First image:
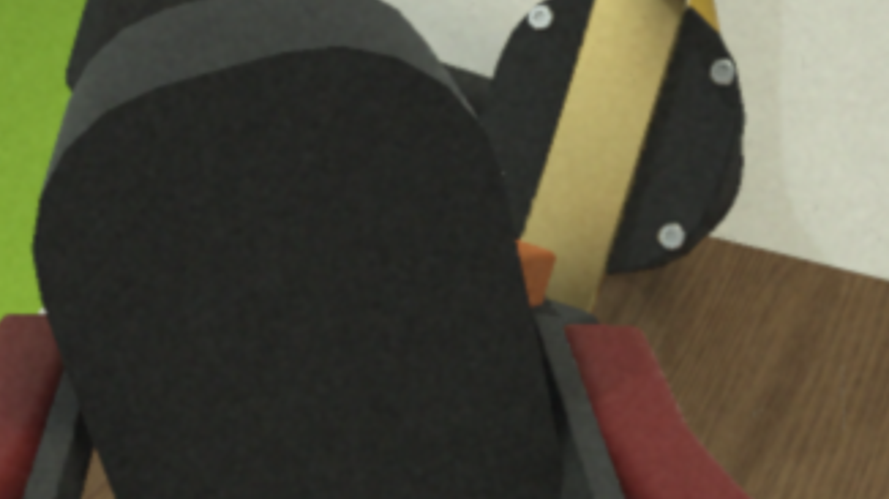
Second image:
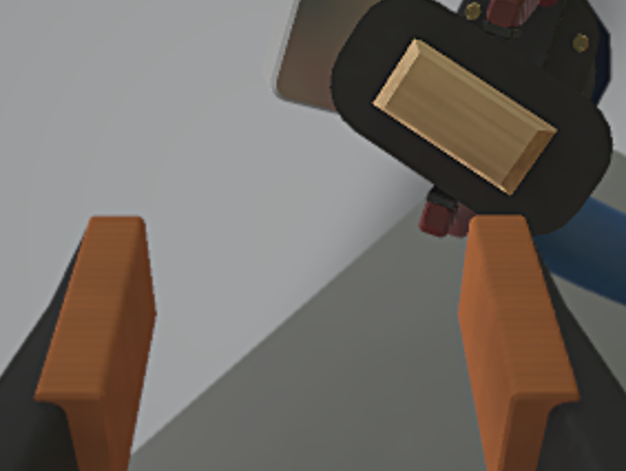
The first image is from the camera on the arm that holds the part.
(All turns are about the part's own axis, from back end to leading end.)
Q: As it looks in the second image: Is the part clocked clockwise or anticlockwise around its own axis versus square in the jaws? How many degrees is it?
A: 16° clockwise

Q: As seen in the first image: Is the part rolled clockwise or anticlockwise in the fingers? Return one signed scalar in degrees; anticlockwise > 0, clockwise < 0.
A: 16

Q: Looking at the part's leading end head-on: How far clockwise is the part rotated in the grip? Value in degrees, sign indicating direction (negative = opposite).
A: 16
